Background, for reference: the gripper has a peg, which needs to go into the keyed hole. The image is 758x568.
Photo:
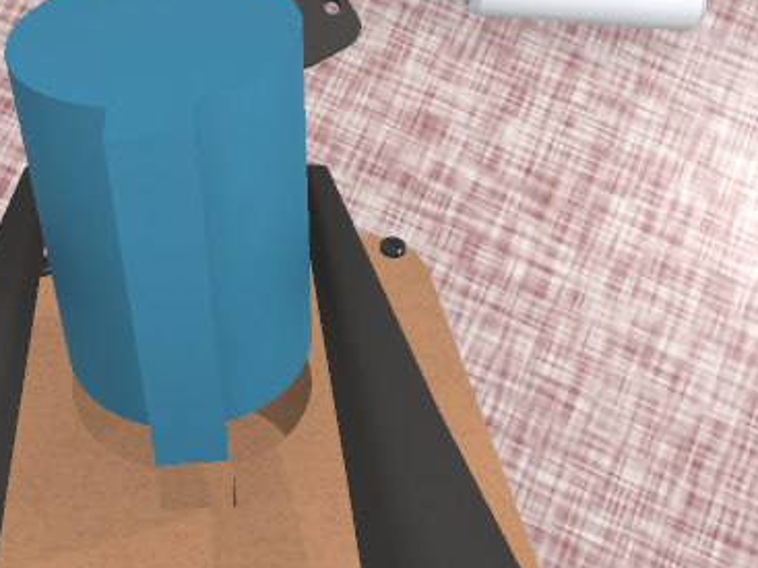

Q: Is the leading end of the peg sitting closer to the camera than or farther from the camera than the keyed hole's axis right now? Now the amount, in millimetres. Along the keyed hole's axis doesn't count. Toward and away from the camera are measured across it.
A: 0.0 mm

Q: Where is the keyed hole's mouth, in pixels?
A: (191,375)

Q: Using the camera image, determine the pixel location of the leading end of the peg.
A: (189,332)

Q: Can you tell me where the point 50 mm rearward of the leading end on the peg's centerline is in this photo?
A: (158,74)

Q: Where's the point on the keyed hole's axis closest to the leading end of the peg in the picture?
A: (189,332)

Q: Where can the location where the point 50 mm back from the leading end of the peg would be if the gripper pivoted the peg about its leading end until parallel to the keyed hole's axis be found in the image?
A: (177,72)

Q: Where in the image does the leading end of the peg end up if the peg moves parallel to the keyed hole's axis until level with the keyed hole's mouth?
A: (191,375)
